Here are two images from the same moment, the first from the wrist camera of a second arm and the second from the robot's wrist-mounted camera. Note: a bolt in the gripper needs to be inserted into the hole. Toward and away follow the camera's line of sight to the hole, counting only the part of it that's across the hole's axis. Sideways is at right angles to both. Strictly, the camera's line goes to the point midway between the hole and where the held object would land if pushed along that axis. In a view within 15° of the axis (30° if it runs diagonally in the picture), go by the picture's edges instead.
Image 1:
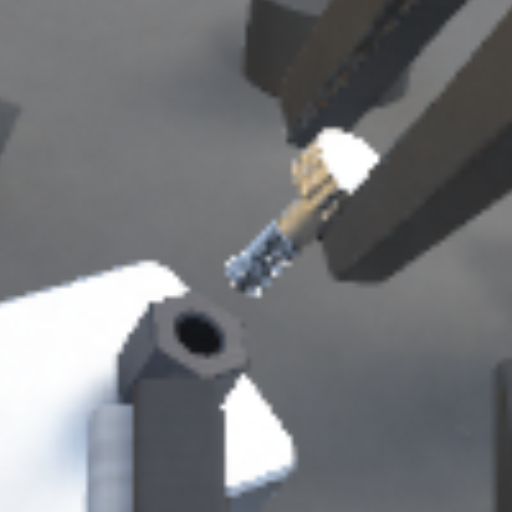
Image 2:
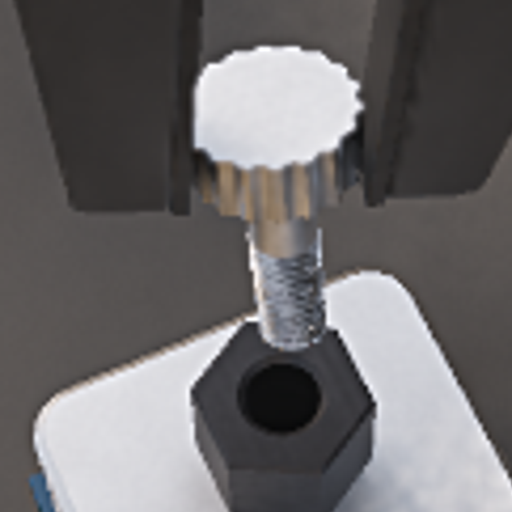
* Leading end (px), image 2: (293,326)
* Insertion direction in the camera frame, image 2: [0.08, 0.49, 0.87]
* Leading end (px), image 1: (241,280)
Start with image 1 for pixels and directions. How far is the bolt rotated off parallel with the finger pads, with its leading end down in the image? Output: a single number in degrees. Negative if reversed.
7
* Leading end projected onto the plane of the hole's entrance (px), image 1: (202,339)
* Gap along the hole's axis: 12 mm
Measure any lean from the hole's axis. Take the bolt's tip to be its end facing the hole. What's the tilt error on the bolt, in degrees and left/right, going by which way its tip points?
11° left
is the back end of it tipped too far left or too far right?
right
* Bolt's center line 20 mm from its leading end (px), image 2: (271,124)
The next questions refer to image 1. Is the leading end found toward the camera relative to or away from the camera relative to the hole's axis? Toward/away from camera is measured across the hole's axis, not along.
Toward
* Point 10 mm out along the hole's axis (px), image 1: (232,284)
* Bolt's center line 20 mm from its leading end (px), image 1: (348,177)
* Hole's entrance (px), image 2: (282,395)
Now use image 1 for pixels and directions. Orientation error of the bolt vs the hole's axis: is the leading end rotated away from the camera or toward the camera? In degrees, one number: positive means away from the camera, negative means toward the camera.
-13
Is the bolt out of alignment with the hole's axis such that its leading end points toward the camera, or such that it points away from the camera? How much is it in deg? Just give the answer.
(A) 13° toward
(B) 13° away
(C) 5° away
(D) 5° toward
A
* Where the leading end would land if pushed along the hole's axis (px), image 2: (294,393)
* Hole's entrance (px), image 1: (199,333)
